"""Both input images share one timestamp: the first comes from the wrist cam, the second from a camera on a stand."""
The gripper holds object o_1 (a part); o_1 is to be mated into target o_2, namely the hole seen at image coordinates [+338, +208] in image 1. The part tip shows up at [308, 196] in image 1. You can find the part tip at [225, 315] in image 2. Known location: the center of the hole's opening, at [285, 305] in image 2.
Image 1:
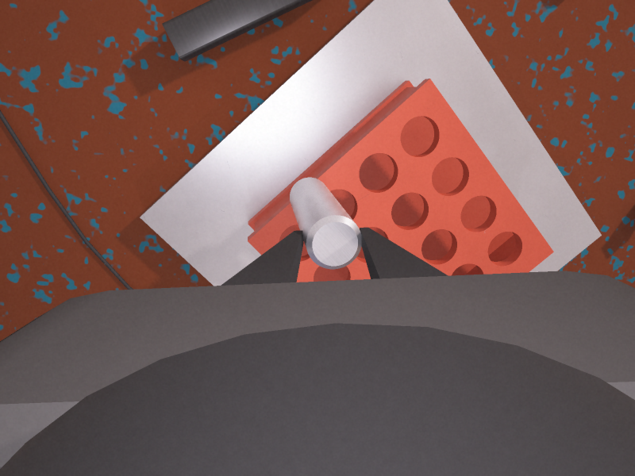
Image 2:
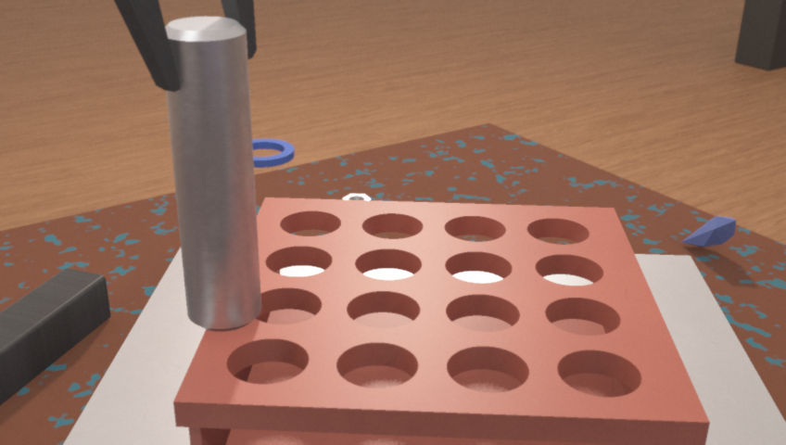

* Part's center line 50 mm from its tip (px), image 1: [322, 220]
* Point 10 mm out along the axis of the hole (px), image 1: [341, 213]
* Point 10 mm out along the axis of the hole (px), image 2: [283, 275]
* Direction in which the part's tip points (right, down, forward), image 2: [-0.01, 0.91, 0.42]
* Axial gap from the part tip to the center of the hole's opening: 0.02 cm
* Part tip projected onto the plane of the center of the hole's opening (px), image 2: [225, 316]
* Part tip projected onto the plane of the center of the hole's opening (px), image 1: [308, 196]

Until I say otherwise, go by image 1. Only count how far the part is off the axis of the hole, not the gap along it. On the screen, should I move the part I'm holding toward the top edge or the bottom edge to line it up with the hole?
bottom

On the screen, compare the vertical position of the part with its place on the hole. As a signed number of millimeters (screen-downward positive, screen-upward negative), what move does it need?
+7.4 mm
